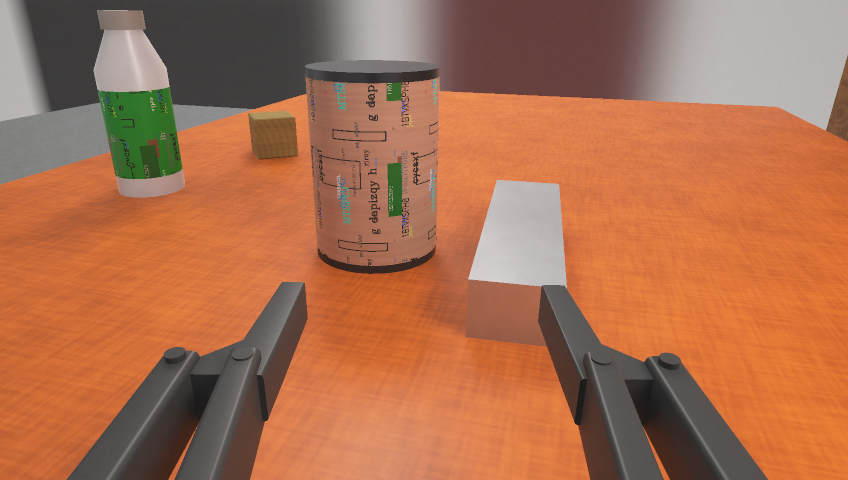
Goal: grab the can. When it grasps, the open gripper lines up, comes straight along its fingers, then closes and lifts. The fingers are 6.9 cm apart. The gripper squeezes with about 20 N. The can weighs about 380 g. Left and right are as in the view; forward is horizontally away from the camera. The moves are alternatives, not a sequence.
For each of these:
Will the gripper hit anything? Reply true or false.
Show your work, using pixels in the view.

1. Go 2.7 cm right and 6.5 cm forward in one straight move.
Path of the gripper's tip: (423, 302) to (490, 224)
Height above the table: 5.9 cm to 5.9 cm
Nothing is in the way.
Answer: false

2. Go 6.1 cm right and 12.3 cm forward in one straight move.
Path of the gripper's tip: (423, 302) to (544, 184)
Height above the table: 5.9 cm to 5.9 cm
Nothing is in the way.
Answer: false

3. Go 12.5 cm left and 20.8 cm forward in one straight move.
Path of the gripper's tip: (423, 302) to (228, 142)
Height above the table: 5.9 cm to 5.9 cm
After 16.9 cm, a finger hits the can at (338, 160).
Answer: true

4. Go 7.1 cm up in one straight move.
Path of the gripper's tip: (423, 302) to (425, 49)
Height above the table: 5.9 cm to 13.0 cm
Nothing is in the way.
Answer: false
